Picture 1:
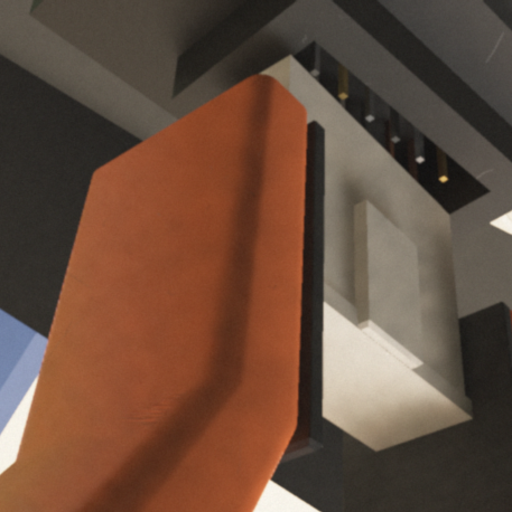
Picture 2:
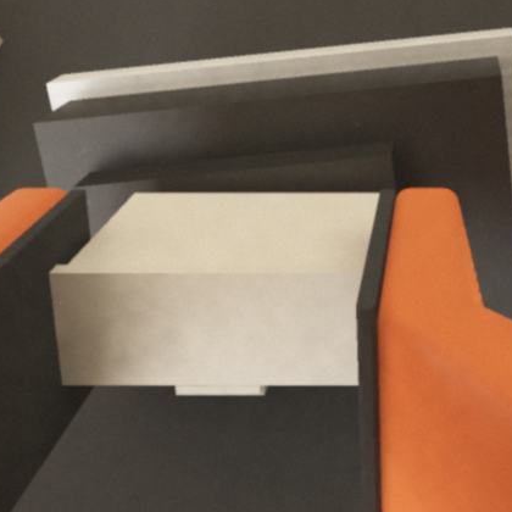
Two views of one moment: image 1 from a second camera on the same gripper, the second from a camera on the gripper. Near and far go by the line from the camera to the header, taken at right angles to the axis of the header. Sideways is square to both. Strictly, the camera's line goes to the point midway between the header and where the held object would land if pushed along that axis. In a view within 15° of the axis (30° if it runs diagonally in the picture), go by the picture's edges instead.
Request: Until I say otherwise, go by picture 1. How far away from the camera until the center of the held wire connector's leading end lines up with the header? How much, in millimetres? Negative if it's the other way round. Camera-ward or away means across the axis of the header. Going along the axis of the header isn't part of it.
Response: +0.4
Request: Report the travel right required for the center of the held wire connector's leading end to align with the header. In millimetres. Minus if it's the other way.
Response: +3.6
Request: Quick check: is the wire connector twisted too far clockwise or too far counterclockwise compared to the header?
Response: clockwise
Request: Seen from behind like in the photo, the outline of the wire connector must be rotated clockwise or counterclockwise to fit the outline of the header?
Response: counterclockwise
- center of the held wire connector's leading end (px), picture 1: x=334, y=162
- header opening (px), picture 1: x=368, y=148
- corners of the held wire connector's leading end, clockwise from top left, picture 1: x=204, y=104, x=290, y=52, x=449, y=212, x=369, y=249
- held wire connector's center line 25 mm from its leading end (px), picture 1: x=333, y=361
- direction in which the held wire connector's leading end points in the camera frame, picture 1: [0.00, -0.81, 0.59]
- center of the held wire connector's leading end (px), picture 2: x=261, y=237
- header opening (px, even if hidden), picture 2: x=245, y=252
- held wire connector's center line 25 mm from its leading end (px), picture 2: x=217, y=325
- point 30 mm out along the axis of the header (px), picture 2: x=186, y=364
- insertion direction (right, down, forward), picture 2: [0.00, -0.31, 0.95]
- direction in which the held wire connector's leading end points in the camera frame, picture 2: [0.00, -0.31, 0.95]
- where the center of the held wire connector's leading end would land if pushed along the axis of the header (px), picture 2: x=264, y=231
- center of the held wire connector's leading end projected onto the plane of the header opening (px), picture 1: x=334, y=146
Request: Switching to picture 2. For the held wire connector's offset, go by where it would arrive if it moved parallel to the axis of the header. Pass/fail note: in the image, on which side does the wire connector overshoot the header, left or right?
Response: Right
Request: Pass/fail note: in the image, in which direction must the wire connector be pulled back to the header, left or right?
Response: Left
